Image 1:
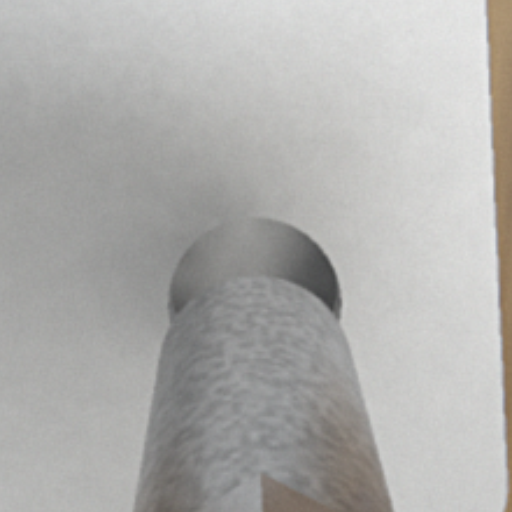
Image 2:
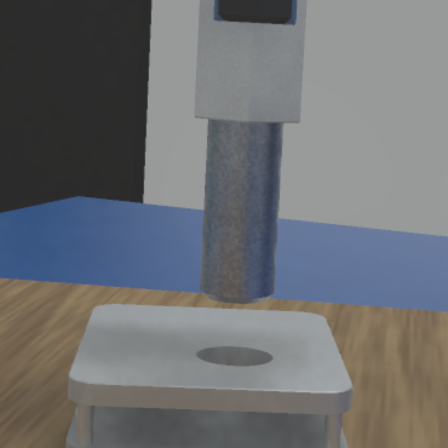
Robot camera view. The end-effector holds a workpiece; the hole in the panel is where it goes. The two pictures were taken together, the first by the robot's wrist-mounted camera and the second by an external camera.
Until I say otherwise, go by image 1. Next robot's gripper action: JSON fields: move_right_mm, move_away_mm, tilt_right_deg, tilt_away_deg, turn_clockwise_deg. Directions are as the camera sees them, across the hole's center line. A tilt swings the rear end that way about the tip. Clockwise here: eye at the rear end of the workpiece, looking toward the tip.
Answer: {"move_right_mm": 0.3, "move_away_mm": -0.1, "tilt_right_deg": 0, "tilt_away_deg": 0, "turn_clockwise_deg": 0}
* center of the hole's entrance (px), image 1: x=254, y=304
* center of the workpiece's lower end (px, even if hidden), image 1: x=255, y=365
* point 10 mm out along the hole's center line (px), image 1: x=256, y=334
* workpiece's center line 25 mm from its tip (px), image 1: x=260, y=483
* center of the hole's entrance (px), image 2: x=234, y=356
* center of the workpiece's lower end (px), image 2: x=236, y=297
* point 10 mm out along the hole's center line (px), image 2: x=236, y=324
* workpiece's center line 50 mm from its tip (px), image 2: x=245, y=135
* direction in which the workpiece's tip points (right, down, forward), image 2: [-0.06, 0.99, 0.13]
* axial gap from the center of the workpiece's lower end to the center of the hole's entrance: 19 mm
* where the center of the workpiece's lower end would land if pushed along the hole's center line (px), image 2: x=233, y=356
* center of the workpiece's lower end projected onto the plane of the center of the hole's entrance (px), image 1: x=252, y=305
